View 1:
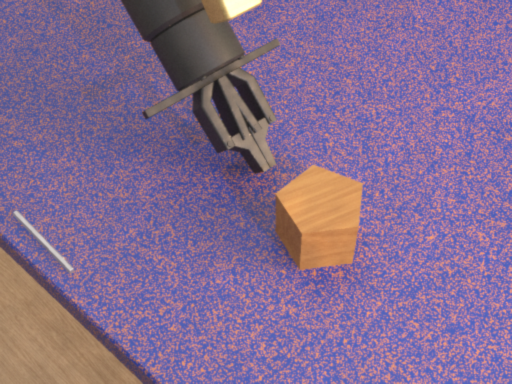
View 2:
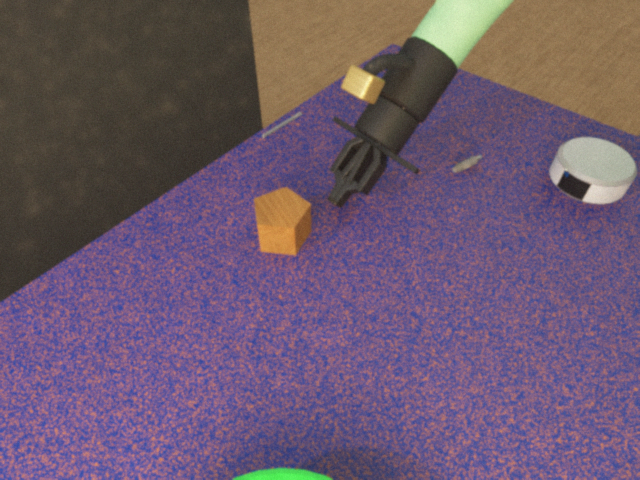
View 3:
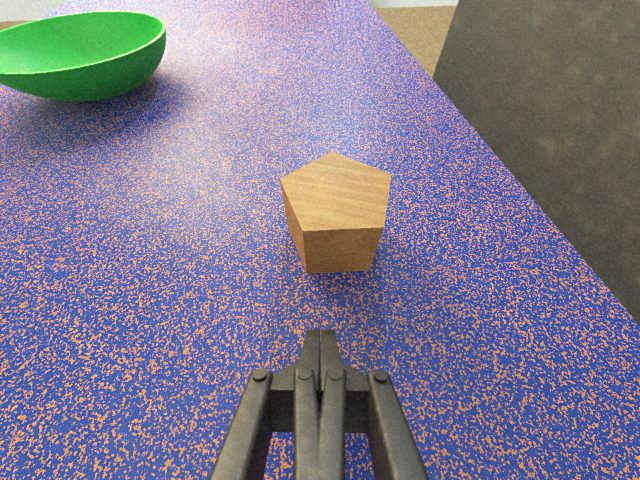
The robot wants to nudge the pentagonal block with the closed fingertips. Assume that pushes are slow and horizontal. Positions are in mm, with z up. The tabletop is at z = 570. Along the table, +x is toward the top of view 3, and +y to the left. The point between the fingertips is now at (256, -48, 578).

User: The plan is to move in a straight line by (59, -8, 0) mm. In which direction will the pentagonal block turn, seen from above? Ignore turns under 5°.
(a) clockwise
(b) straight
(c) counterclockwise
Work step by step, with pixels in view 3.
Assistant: The push goes from (320, 345) to (332, 241).
In view 3, it goes mostly up.
The center of mass is at (335, 216). Projected to the push's height, it's at (334, 229).
The push's line passes through the center of mass.
Pushing up, through the center of mass, slides it with almost no turn.
Answer: b

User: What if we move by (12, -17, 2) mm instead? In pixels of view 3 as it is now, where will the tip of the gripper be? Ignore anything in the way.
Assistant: (354, 319)

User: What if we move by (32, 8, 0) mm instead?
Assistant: (306, 283)

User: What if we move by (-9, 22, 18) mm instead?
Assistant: (262, 360)

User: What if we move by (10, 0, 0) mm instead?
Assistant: (320, 323)

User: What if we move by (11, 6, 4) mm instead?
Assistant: (307, 320)
